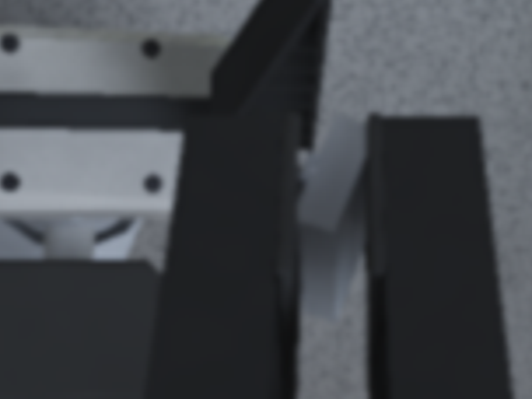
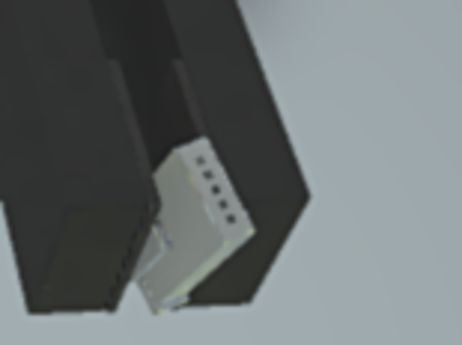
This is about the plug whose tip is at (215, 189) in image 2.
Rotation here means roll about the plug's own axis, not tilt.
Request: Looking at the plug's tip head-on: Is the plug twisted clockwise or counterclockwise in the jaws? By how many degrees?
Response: Counterclockwise, 19 deg
